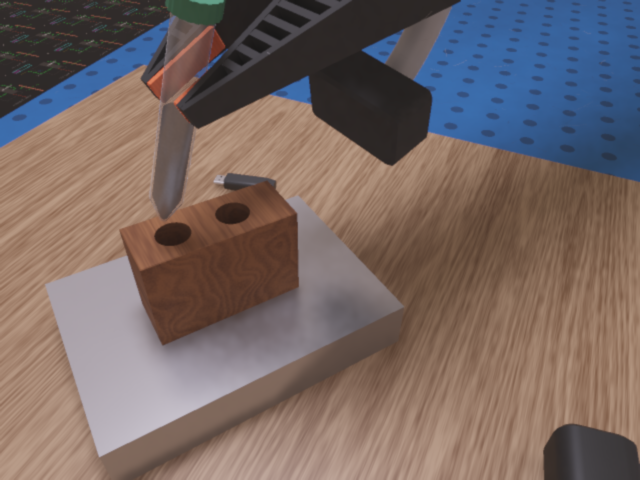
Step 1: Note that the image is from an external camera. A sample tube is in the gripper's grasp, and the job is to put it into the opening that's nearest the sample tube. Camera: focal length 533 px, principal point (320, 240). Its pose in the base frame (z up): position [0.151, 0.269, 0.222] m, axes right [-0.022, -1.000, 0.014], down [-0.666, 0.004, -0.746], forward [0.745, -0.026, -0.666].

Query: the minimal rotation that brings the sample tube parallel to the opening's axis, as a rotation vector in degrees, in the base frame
[-17, 4, 0]
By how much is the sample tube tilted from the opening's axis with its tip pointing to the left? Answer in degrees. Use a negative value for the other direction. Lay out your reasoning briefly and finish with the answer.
Tip at (163, 218)
50 mm back along its center line: (180, 102)
If it were straight, that would be at (133, 90)
The difference has a component of 42.9 px to the right
At about 3.44 px/mm, that's 42.9 / 3.44 = 12.5 mm
Its rear end leans asin(12.5 / 50) = 14° that way, so its tip points to the left
Final answer: 14
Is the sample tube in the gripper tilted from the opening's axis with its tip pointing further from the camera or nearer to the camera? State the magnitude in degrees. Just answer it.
further, 10°
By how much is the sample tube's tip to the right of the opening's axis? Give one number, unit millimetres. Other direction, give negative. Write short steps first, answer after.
Tip at (163, 218), opening at (172, 233)
Gap along the axis ≈ 8.6 mm
Pushed straight in, it lands at (167, 236)
Its miss has a component of 5.5 px to the left
Scale that way ≈ 2.76 px/mm
Offset = 5.5 / 2.76 = 2.0 mm
Final answer: -2.0
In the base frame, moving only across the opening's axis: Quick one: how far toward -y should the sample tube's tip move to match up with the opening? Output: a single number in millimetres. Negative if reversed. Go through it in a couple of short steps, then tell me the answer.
Move to the right ≈ 2.0 mm, along [0.32, -0.95, 0.00]
Move further from the camera ≈ 0.7 mm, along [0.95, 0.32, 0.00]
y: 2.0 × -0.95 + 0.7 × 0.32 = -1.7 mm
Final answer: 1.7
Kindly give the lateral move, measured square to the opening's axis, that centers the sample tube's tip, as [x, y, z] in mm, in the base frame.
[1.3, -1.7, 0.0]
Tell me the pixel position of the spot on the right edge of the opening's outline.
(191, 230)
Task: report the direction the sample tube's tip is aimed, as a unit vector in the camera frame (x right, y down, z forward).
[-0.30, 0.66, 0.68]
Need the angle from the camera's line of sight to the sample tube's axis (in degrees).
44°
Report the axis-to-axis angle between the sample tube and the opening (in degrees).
17°
